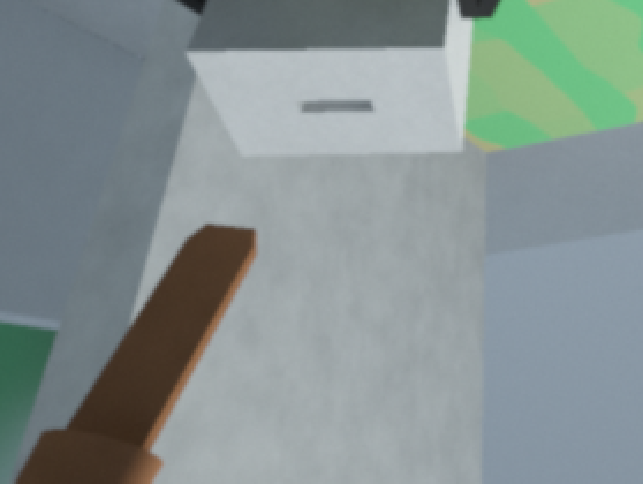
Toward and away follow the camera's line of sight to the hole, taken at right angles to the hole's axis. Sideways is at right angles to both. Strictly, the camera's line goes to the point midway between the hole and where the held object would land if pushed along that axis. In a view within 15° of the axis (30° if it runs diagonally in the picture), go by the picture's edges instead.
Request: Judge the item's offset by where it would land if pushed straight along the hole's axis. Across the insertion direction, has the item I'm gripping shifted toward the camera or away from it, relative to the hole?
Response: It has shifted away from the camera.
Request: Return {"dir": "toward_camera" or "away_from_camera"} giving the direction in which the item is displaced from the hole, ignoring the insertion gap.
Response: {"dir": "away_from_camera"}
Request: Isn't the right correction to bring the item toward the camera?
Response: Yes
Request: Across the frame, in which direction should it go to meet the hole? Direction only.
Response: right
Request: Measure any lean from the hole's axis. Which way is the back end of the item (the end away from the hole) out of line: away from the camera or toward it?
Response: Toward it
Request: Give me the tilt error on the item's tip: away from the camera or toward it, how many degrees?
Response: Away from the camera, 3°
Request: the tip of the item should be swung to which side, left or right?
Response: left
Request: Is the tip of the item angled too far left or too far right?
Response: Too far right
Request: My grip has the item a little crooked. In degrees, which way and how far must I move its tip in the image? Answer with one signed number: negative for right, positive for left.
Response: 13°
